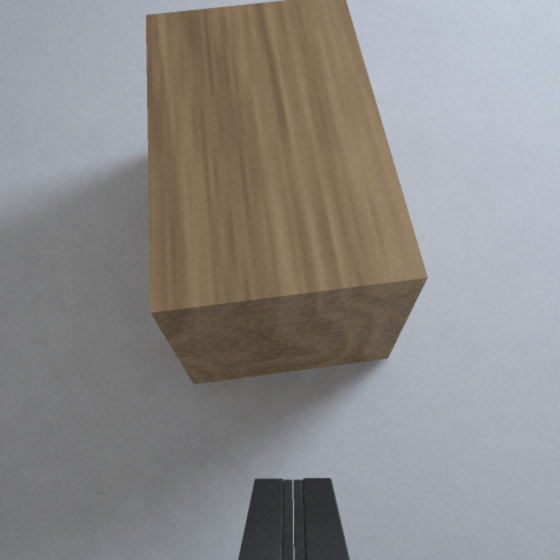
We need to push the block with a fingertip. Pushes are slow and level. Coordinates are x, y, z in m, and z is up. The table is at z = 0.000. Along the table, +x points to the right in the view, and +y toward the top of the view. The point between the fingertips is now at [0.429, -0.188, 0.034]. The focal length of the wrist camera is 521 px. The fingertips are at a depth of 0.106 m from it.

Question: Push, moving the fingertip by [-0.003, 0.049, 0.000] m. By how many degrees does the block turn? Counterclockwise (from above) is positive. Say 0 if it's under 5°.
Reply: 0

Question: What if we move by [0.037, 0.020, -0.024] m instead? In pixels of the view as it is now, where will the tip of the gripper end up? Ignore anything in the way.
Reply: [436, 439]

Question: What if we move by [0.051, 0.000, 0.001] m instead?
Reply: [549, 516]

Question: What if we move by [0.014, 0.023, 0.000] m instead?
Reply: [356, 403]

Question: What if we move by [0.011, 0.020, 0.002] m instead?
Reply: [344, 416]
